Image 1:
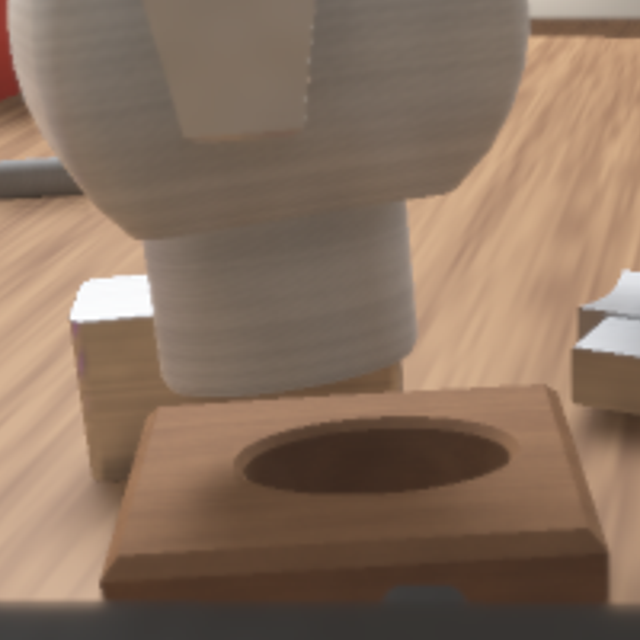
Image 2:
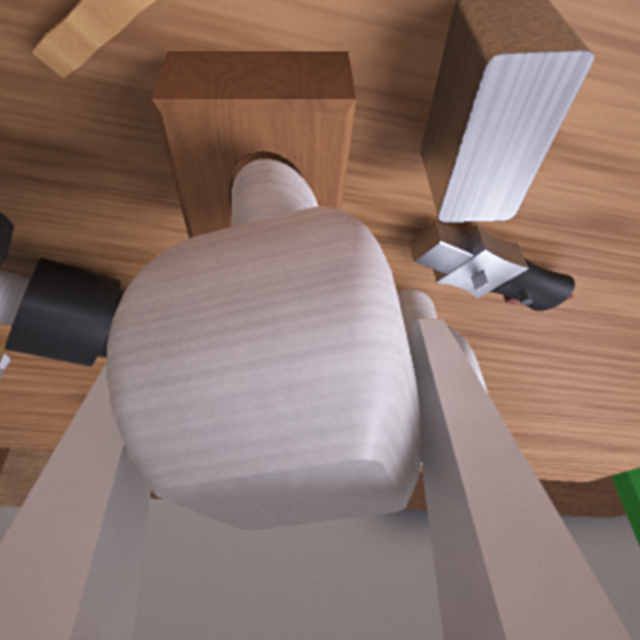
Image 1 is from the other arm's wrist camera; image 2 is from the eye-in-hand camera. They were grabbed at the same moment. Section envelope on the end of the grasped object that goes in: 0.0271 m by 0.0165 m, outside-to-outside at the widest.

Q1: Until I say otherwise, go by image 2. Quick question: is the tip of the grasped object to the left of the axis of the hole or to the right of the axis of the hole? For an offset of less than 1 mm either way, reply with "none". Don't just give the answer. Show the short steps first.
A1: Tip at (276, 205), hole at (265, 199)
Gap along the axis ≈ 9.2 mm
Pushed straight in, it lands at (277, 174)
Its miss has a component of 10.6 px right
Scale that way ≈ 4.41 px/mm
Offset = 10.6 / 4.41 = 2.4 mm
Answer: right
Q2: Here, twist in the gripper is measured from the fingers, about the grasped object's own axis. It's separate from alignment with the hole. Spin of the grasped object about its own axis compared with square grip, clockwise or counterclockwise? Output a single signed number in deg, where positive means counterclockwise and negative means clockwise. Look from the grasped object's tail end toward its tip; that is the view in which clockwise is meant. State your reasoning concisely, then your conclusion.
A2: Across its tip, its midline runs from (241, 214) to (312, 196)
Square in the fingers, that would run from (239, 207) to (314, 203)
So it's rolled about 17° counterclockwise
Answer: 17
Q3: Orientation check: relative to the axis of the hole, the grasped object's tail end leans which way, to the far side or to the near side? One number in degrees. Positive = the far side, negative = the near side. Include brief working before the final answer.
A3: If it were straight, the grasped object would be seen about 48° from end-on
It's seen about 46° from end-on
Its tail end leans 48 - 46 = 2° to the near side, so its tip points to the far side
Answer: -2
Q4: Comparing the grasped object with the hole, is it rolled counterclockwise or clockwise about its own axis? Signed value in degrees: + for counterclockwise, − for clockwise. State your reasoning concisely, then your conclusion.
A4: Across its tip, its midline runs from (241, 214) to (312, 196)
Matched to the hole, that would run from (239, 207) to (314, 203)
So it's rolled about 17° counterclockwise
Answer: 17
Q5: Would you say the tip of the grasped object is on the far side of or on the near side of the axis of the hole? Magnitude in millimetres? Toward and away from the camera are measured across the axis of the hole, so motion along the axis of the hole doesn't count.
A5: near side, 8.2 mm
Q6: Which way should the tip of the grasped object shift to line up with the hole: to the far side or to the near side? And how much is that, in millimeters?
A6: far side, 8.2 mm
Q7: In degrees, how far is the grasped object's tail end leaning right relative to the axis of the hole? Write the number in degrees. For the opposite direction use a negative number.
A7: 4
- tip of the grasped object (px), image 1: (292, 365)
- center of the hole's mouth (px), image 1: (376, 453)
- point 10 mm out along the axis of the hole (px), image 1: (370, 363)
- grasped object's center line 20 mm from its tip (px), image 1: (270, 175)
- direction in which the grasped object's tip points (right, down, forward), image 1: [0.09, 0.90, 0.43]
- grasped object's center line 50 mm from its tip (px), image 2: (294, 472)
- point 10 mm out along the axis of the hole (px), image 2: (264, 233)
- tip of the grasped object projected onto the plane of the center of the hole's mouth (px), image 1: (299, 446)
